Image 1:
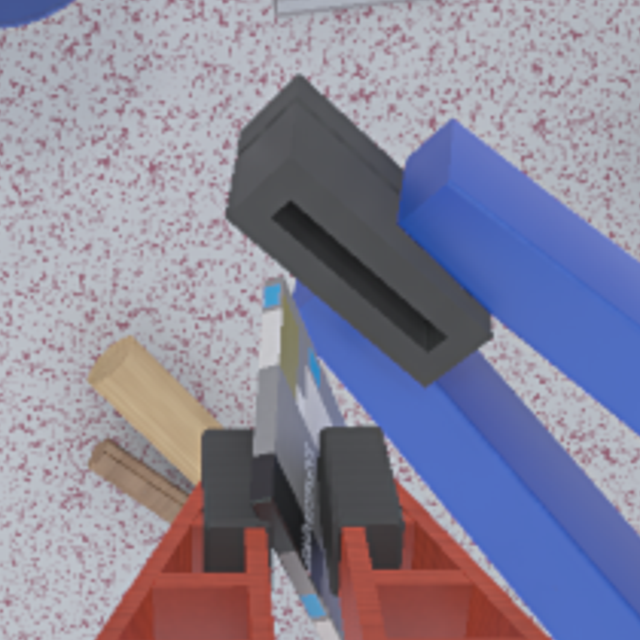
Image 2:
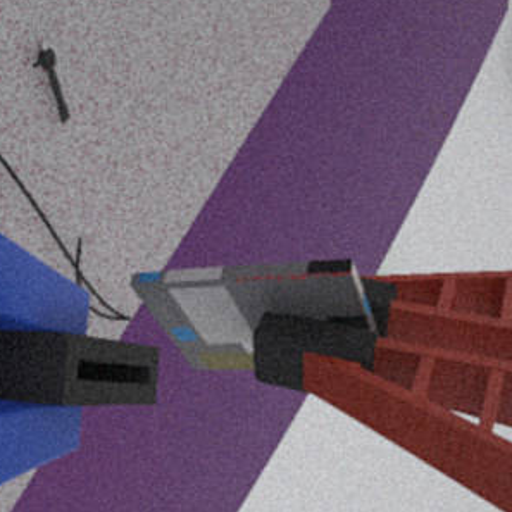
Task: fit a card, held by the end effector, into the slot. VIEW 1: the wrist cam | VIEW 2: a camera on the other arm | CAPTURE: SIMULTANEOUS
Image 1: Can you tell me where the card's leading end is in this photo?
(309, 360)
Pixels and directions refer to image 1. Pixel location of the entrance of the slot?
(361, 279)
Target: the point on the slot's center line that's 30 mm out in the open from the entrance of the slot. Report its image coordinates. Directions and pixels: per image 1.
(359, 446)
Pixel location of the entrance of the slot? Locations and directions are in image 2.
(117, 373)
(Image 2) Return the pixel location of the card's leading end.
(165, 325)
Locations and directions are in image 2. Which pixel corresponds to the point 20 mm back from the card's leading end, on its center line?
(289, 321)
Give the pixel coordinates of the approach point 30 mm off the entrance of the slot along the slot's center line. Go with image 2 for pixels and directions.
(304, 387)
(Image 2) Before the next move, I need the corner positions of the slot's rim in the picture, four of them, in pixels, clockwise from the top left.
(78, 359), (150, 366), (148, 384), (76, 380)
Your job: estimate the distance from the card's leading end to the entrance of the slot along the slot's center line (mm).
8
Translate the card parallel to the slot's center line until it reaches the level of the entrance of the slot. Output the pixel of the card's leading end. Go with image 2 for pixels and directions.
(120, 323)
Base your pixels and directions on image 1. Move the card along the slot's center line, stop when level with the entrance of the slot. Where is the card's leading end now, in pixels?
(312, 321)
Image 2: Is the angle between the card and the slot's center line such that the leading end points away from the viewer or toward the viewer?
away
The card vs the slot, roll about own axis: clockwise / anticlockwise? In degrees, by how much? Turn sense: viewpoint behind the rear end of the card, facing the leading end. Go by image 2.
28° clockwise
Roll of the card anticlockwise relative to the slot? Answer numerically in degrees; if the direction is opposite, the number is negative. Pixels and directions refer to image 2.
-28
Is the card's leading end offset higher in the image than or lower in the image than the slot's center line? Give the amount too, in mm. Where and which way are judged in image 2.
8 mm higher
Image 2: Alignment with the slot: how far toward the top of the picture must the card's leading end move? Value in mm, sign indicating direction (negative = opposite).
-8
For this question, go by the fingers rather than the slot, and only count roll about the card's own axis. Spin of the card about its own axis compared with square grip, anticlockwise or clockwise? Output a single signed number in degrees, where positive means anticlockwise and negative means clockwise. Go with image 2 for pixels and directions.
21
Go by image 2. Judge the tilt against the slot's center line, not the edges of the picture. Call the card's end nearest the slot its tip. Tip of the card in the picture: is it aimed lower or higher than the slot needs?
lower
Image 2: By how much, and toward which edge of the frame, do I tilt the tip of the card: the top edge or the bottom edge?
4° toward the top edge
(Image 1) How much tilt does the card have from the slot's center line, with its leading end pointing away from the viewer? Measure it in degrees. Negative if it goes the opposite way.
-6
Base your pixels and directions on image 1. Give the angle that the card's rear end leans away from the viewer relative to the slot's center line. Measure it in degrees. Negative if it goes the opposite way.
6
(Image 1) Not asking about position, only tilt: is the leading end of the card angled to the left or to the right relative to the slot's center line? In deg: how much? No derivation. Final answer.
1° left
